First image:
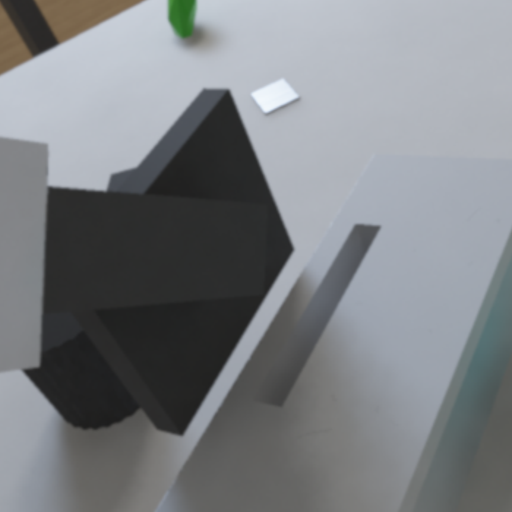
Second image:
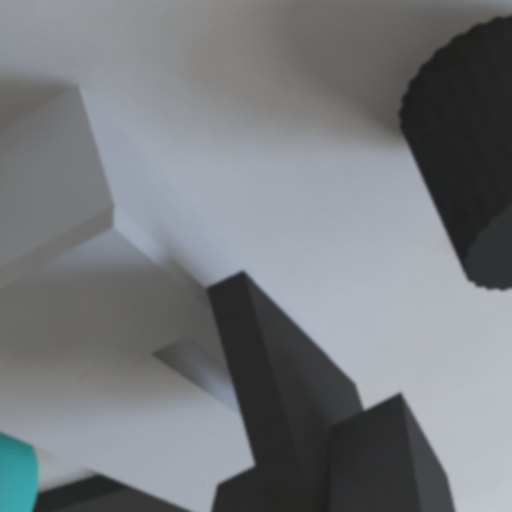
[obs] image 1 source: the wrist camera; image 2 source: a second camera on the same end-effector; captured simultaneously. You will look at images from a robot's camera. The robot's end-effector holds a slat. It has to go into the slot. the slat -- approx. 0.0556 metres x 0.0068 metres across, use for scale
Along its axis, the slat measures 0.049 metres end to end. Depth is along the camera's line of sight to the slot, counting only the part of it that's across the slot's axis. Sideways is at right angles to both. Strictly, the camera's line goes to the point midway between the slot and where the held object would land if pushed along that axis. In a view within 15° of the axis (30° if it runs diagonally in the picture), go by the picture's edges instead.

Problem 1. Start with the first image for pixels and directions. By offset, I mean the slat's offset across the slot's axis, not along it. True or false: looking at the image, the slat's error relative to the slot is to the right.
False

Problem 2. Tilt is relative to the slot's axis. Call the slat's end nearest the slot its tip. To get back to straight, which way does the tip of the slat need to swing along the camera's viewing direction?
Toward the camera

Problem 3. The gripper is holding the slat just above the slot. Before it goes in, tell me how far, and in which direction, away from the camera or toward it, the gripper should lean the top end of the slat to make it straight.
2 degrees, away from the camera
